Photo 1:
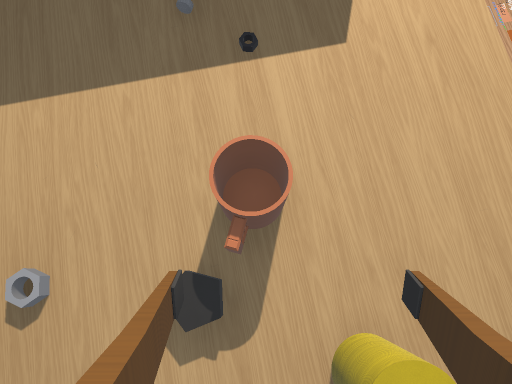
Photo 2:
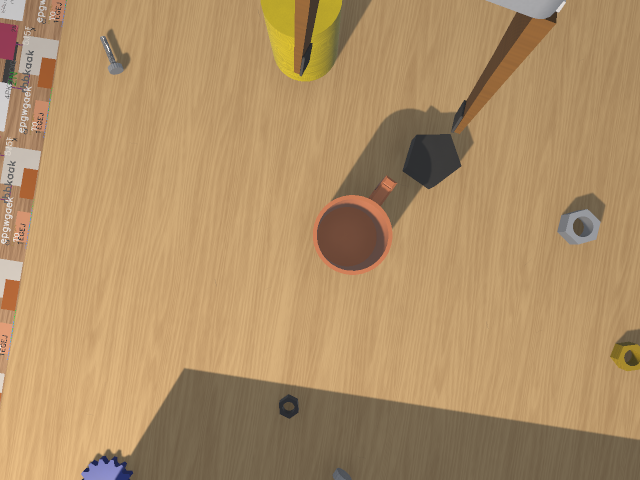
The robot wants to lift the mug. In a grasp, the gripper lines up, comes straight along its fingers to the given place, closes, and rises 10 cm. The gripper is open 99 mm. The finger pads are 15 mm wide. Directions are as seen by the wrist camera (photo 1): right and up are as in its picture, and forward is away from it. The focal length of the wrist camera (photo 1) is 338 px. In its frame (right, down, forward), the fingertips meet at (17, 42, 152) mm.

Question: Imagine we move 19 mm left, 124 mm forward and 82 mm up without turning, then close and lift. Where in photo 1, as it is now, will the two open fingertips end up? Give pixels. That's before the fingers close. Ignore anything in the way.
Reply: (192, 143) and (313, 143)

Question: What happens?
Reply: The fingers miss it, and close on air.

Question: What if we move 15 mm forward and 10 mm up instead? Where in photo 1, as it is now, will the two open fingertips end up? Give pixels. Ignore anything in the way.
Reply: (189, 256) and (390, 256)

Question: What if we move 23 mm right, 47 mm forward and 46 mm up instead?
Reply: (239, 185) and (407, 185)

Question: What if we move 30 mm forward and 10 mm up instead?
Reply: (195, 250) and (379, 250)

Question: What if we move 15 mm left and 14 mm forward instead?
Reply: (158, 276) and (360, 276)

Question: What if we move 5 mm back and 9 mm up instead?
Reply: (180, 266) and (408, 266)

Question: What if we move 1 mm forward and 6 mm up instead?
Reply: (183, 269) and (402, 269)

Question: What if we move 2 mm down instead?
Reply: (183, 289) and (403, 289)

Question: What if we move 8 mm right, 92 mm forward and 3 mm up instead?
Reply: (221, 245) and (358, 245)
